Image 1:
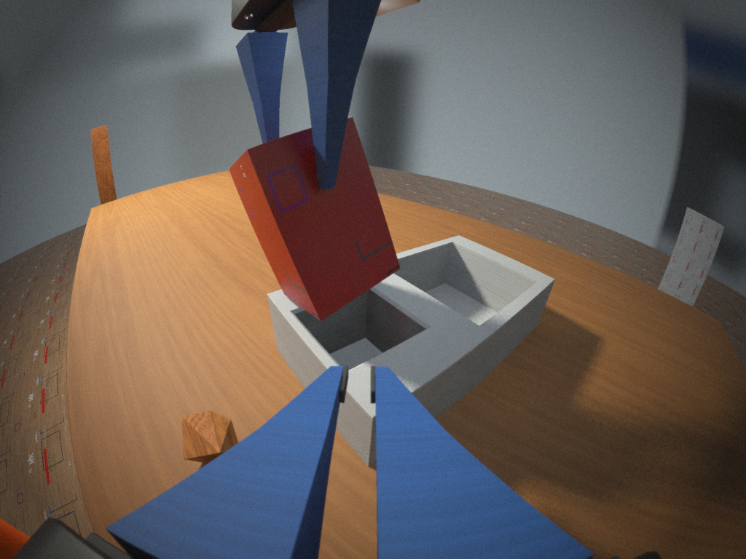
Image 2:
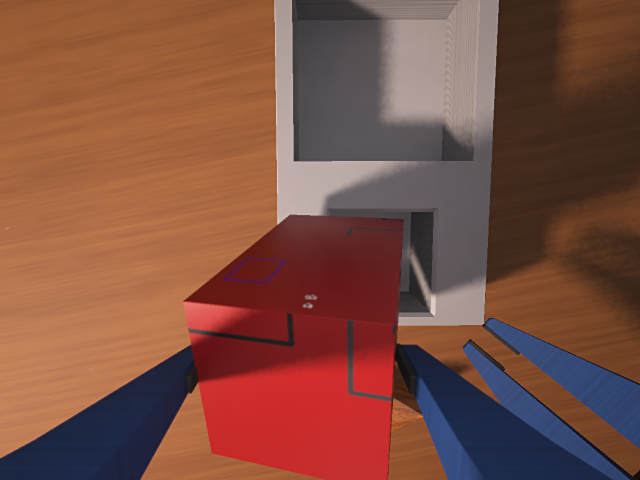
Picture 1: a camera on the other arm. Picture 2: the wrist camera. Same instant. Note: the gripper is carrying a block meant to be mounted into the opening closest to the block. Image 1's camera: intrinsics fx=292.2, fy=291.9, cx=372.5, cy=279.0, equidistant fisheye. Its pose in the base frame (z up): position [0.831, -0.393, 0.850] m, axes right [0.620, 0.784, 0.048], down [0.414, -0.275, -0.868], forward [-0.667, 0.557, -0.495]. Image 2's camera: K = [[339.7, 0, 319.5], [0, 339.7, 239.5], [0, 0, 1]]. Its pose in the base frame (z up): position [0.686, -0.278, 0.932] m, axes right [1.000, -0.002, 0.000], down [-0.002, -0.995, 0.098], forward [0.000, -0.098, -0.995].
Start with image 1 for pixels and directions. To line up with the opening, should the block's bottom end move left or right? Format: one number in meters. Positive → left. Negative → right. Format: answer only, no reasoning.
-0.0125

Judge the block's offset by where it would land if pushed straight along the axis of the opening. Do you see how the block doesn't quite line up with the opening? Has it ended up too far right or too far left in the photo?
It's ended up too far left.

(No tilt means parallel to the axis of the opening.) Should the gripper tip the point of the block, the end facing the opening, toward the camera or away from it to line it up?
Away from it

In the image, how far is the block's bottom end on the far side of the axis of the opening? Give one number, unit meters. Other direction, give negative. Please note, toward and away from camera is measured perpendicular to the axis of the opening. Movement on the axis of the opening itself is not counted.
0.0178

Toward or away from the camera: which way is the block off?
Away from the camera

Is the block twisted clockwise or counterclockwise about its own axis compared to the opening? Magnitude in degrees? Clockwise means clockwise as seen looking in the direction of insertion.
0 deg

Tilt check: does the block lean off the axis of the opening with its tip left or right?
right

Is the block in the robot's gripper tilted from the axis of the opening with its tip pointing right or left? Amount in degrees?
right, 20 deg
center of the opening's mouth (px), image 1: x=358, y=319
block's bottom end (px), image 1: x=338, y=282
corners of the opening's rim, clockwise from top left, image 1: x=293, y=311, x=367, y=285, x=426, y=326, x=345, y=369
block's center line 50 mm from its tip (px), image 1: x=308, y=207
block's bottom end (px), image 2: x=345, y=269
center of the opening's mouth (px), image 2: x=381, y=263
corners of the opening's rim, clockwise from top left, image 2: x=330, y=212, x=434, y=211, x=431, y=313, x=330, y=313
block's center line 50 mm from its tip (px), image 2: x=321, y=322
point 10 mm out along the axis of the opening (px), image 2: x=385, y=266
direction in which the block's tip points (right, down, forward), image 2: [0.25, -0.33, 0.91]
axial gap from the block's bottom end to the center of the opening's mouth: 0.0150 m
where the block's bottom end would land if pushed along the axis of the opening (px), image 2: x=343, y=264
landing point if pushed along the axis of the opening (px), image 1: x=338, y=302

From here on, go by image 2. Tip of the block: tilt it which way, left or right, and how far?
14° to the left

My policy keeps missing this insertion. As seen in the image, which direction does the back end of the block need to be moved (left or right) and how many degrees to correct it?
Right, 14 degrees
